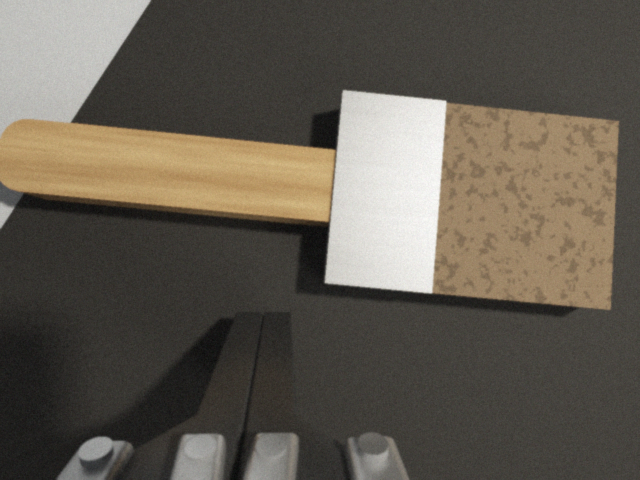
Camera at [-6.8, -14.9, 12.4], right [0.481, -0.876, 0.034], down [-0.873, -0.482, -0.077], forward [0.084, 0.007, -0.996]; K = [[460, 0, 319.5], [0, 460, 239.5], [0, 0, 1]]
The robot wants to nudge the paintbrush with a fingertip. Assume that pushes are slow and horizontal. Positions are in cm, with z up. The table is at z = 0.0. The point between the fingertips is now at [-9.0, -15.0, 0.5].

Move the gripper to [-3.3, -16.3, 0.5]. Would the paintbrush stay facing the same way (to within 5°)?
No
